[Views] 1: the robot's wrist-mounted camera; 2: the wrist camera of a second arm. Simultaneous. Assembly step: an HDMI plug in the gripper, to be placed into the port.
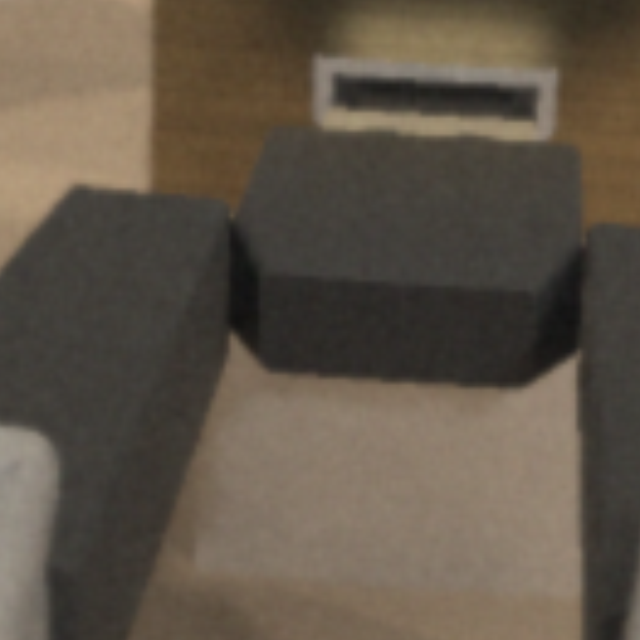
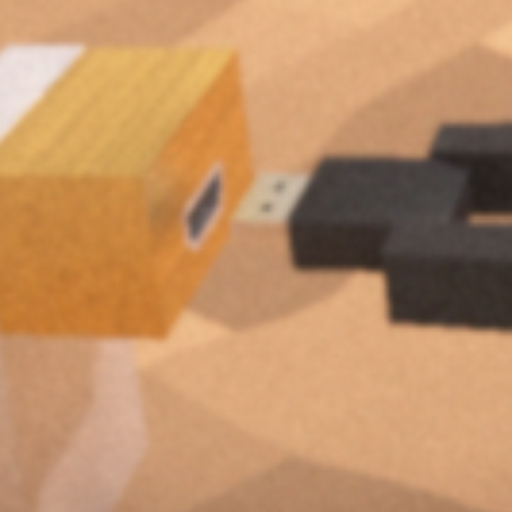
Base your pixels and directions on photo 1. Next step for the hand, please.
It's lined up and straight, so guide it straight in.

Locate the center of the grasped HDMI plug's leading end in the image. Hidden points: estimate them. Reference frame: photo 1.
(430,144)

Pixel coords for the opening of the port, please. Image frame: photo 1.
(433,113)

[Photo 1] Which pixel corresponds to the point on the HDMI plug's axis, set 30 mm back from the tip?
(398,323)

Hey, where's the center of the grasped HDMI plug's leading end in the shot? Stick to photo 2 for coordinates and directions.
(246,210)

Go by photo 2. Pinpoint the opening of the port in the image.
(204,208)

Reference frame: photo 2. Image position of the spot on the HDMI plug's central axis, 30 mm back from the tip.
(451,214)

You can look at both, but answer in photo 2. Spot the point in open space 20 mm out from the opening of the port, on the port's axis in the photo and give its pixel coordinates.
(339,211)

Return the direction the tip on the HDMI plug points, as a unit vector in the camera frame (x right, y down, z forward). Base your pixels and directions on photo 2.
[-0.98, 0.02, 0.20]

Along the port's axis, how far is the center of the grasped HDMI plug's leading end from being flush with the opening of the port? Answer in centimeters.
0.61 cm

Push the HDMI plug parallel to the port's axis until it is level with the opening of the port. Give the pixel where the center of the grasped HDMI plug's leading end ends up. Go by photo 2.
(205,209)

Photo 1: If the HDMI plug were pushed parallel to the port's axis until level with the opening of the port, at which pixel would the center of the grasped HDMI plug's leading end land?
(435,116)
